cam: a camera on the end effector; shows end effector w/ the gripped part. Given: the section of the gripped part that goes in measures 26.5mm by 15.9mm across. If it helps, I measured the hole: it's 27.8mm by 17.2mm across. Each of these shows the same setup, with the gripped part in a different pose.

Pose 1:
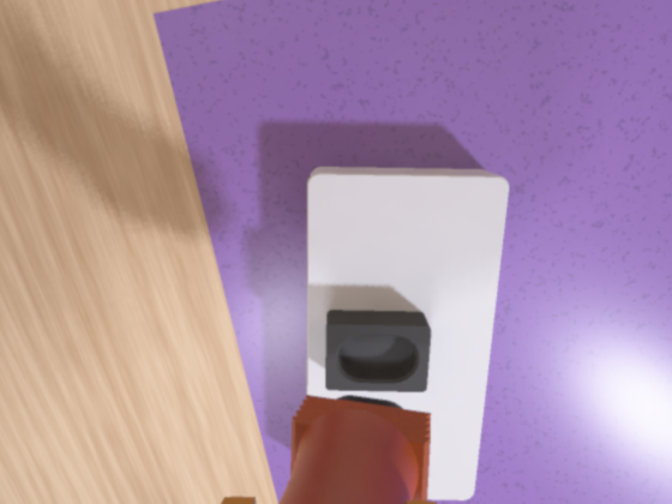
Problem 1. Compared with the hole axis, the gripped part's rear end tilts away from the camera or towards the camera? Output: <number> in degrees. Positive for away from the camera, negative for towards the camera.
-12
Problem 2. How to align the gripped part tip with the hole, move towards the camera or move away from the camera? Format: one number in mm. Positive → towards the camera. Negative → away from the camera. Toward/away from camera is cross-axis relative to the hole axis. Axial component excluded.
5
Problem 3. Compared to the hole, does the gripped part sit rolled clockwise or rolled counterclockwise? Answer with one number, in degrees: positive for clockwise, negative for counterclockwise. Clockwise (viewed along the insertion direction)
0
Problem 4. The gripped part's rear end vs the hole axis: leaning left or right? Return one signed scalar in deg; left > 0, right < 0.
11
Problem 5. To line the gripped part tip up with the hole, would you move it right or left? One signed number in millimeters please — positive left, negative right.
-5
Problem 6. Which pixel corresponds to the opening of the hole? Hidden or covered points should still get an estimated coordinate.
[377, 359]

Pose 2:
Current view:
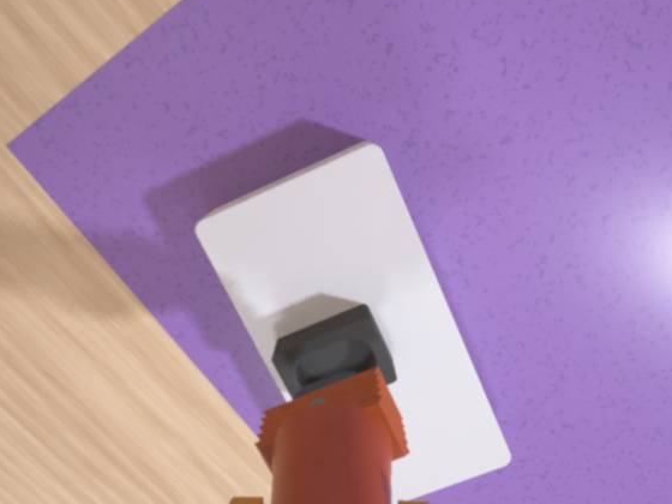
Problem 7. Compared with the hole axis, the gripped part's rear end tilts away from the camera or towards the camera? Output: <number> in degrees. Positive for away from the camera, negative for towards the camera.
0
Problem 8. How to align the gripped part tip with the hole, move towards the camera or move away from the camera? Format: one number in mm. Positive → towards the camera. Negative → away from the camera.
0
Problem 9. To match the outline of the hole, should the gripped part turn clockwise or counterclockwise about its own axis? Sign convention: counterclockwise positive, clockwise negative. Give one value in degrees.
0
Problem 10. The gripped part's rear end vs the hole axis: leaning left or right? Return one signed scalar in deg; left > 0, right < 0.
0
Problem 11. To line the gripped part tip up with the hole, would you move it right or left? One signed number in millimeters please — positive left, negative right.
0
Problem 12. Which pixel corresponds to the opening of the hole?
[334, 369]

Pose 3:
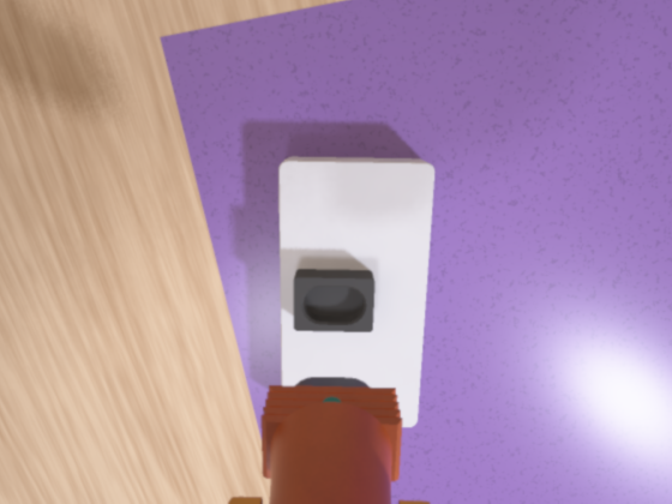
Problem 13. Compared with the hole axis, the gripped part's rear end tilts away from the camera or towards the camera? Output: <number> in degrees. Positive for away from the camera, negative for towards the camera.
0
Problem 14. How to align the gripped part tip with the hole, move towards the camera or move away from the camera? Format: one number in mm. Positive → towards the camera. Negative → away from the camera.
0
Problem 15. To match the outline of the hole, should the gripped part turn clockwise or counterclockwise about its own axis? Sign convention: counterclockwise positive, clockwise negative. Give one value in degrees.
0
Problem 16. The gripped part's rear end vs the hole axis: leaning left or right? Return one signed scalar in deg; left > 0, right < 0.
0
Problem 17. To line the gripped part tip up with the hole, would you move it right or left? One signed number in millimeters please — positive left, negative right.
0
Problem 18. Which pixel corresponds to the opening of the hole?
[333, 305]

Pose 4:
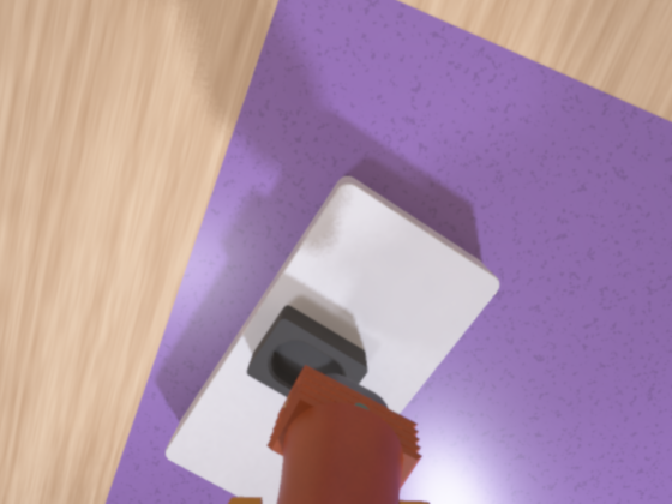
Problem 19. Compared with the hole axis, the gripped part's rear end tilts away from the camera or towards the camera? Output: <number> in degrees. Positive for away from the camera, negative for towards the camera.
-2
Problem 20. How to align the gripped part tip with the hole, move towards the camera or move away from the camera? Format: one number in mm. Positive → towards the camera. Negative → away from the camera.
-4
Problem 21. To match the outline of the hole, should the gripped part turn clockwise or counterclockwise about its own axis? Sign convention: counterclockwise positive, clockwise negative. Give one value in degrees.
-6
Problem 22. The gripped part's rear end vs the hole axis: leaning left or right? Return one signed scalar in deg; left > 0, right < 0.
5
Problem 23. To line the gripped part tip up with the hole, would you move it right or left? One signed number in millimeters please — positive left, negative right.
14
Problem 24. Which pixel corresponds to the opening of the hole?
[307, 371]
